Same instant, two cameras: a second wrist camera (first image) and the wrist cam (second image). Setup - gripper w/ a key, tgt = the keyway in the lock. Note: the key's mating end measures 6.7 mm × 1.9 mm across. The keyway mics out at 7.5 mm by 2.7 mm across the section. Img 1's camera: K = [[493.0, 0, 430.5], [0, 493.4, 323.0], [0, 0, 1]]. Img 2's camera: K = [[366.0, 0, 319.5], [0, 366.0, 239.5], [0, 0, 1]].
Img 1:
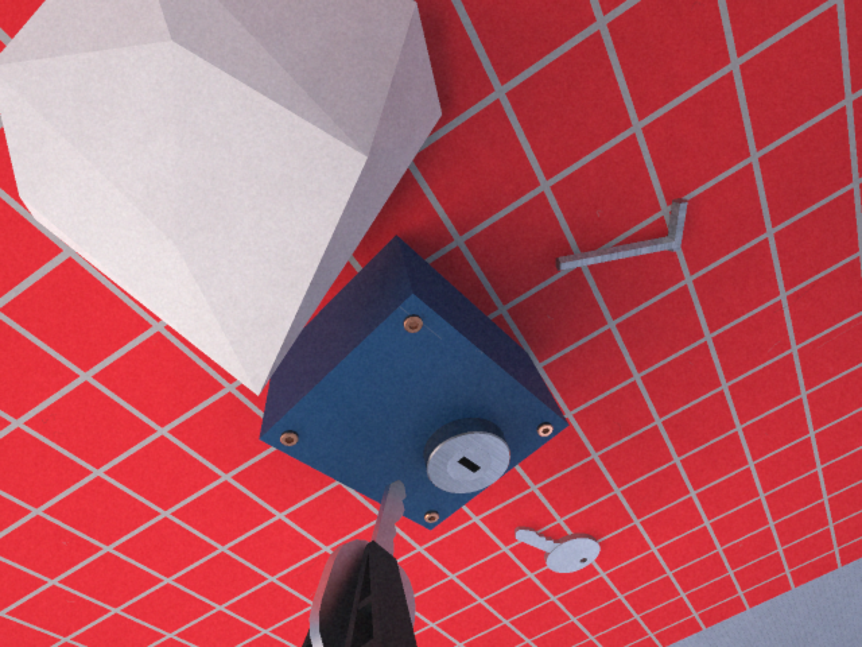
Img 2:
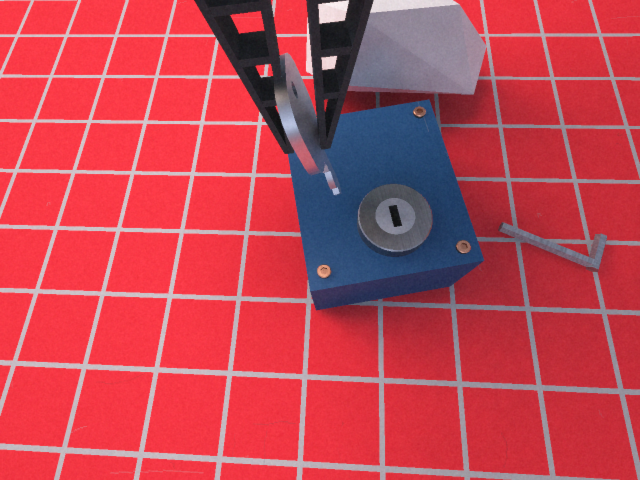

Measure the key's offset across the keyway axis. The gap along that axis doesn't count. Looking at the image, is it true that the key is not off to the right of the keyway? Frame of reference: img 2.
Yes

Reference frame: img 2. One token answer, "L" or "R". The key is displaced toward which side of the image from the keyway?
L

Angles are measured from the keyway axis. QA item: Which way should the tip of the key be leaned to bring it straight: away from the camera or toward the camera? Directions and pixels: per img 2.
The tip should be leaned 4.3° away from the camera.

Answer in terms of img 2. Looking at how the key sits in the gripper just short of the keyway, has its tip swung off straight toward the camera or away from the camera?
Its tip has swung 4.3° toward the camera.

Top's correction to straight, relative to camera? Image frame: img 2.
4.3° toward the camera.

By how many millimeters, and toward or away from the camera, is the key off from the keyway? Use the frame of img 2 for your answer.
5 mm away from the camera.

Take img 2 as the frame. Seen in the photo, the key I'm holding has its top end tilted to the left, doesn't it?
Yes

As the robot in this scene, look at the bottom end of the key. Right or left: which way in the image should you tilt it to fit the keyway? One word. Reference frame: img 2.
left
